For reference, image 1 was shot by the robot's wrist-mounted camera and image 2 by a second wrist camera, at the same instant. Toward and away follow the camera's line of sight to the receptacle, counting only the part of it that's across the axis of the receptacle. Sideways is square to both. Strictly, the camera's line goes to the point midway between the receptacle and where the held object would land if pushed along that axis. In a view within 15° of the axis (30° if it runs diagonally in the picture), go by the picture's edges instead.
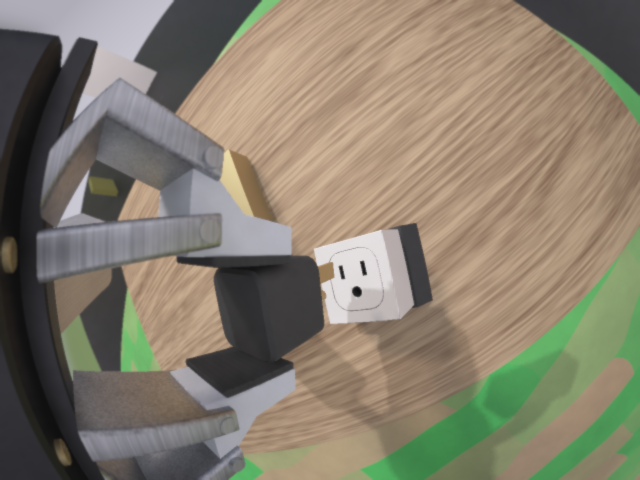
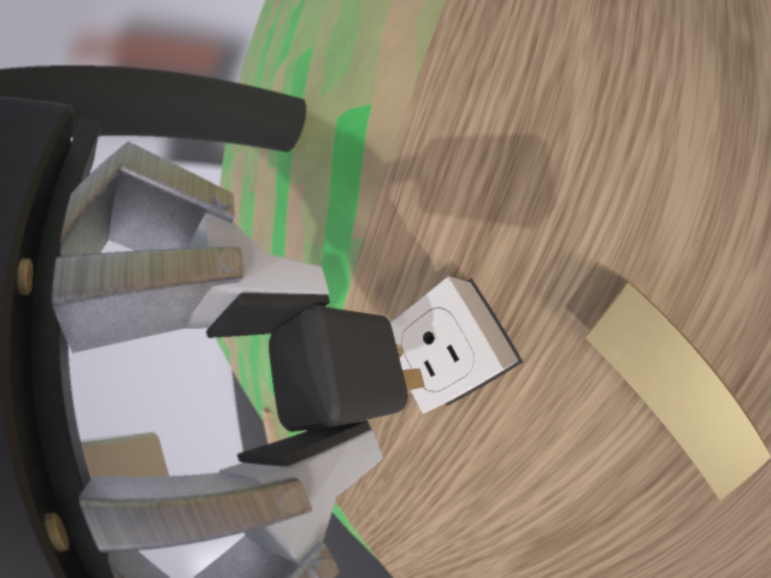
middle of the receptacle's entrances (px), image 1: (354, 280)
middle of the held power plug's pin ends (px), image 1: (320, 281)
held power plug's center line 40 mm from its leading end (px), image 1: (242, 314)
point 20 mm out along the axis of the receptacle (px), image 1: (332, 288)
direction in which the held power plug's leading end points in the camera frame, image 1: [0.58, -0.13, 0.80]
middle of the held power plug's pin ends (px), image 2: (402, 368)
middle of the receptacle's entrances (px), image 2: (435, 350)
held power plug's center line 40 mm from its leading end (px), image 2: (299, 372)
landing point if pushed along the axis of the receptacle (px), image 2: (440, 360)
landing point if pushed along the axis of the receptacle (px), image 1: (352, 271)
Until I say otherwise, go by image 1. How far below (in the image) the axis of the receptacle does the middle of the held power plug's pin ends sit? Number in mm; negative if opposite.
-4.6
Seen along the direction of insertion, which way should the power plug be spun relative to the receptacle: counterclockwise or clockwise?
It should be spun counterclockwise.
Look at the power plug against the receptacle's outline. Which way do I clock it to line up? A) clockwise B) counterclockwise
B
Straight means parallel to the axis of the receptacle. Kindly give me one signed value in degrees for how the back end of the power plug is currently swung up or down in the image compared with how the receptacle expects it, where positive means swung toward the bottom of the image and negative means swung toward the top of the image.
+5°
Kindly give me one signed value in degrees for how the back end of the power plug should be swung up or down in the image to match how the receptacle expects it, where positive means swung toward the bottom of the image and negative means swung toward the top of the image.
-5°
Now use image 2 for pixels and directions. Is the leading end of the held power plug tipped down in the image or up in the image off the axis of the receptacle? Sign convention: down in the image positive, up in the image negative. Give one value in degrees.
5
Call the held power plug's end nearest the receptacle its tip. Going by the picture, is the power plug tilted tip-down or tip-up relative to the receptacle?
tip-down
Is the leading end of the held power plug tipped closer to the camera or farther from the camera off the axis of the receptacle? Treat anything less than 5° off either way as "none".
none
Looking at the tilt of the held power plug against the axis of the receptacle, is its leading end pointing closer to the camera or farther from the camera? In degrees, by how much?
closer, 1°
